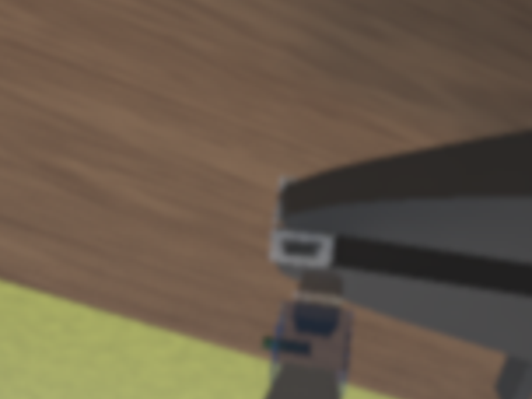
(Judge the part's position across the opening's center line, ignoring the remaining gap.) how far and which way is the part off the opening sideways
6 mm right

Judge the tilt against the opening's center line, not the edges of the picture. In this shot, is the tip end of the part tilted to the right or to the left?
It's tilted to the right.

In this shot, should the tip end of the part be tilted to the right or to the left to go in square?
It should be tilted to the left.
